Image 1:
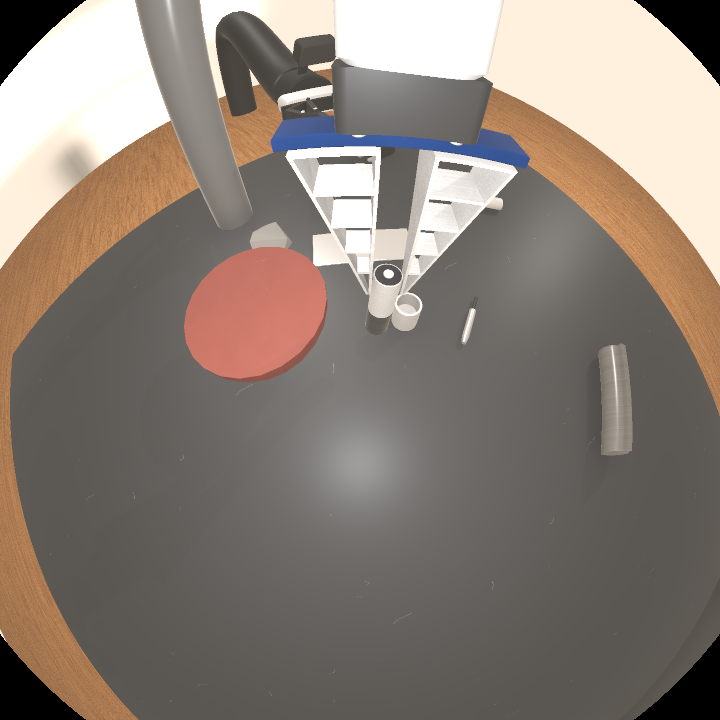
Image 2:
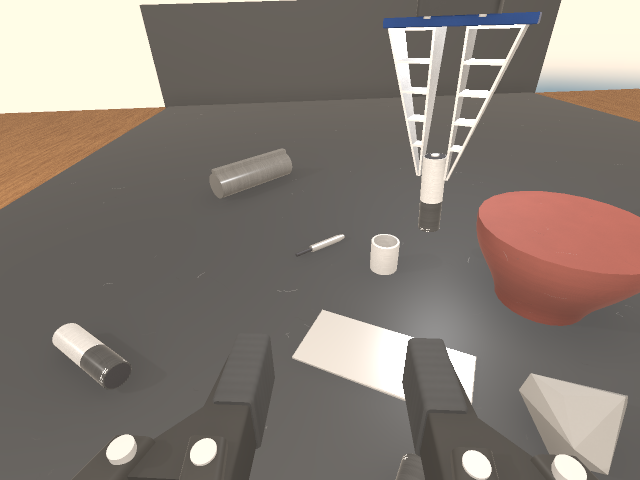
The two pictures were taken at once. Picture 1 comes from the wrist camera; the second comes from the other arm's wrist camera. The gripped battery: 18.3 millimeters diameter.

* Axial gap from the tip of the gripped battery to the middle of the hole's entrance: 8.7 mm
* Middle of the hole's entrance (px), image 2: (385, 240)
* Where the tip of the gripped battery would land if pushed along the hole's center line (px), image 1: (375, 329)
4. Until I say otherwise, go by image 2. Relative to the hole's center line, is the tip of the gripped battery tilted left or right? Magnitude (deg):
Right, 3 deg
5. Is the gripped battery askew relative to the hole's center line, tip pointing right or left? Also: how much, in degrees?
Right, 3 deg
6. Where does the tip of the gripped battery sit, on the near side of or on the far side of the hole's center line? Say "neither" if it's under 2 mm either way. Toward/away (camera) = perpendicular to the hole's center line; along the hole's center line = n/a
Far side
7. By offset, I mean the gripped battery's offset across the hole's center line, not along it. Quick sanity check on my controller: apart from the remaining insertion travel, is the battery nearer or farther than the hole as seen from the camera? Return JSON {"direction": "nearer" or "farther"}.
{"direction": "farther"}
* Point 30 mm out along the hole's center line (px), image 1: (414, 283)
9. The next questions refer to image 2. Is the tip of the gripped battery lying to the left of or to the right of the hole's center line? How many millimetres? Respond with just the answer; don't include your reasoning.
Right, 35.6 mm
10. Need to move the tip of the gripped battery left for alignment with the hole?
Yes
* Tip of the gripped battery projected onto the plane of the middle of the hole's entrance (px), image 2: (427, 235)
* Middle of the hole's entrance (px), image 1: (408, 303)
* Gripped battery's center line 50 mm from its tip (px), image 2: (433, 173)
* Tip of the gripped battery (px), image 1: (376, 324)
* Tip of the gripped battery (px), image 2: (428, 227)
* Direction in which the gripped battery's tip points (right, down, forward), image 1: [-0.06, 0.36, 0.93]
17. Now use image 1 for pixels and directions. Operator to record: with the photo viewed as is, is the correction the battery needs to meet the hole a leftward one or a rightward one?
Rightward
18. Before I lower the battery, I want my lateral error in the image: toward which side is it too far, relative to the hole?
The left.
